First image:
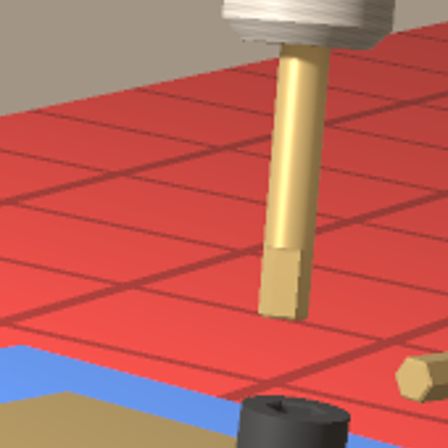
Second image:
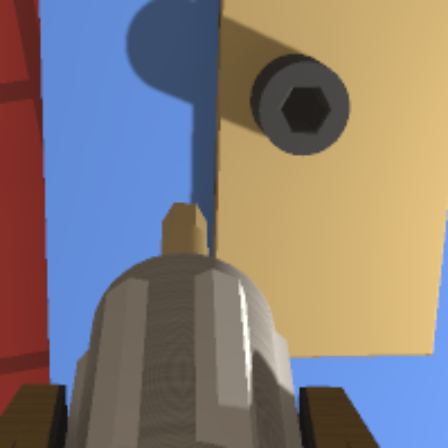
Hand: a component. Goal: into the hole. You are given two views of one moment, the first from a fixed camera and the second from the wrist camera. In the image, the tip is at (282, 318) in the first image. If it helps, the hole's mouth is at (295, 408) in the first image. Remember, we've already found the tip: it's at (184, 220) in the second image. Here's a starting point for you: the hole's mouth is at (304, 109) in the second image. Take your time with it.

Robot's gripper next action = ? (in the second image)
Swing the component's tail end 7° to the right and 7° toward the top of the picture, pivoting on its tip. Shift the component 21 mm to the right and 16 mm toward the top of the picture. Then guide it straight in.
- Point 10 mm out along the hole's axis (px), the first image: (305, 337)
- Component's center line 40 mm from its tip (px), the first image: (306, 36)
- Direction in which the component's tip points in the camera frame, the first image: [-0.08, 1.00, 0.01]
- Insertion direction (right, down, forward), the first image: [-0.10, 0.98, 0.17]
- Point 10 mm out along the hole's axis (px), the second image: (317, 120)
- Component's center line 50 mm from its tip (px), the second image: (183, 367)
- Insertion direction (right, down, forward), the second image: [-0.16, -0.41, 0.90]
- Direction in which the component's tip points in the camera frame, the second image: [-0.04, -0.51, 0.86]
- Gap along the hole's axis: 7 mm
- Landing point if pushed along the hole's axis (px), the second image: (179, 209)
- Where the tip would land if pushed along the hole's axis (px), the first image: (276, 367)

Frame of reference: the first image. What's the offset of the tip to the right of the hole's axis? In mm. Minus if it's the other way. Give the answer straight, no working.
-3

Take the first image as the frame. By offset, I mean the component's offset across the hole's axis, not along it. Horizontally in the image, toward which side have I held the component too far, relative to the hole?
The left.

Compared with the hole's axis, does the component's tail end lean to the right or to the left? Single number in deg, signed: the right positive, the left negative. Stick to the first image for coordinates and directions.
-2

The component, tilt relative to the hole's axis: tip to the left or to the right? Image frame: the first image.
Right
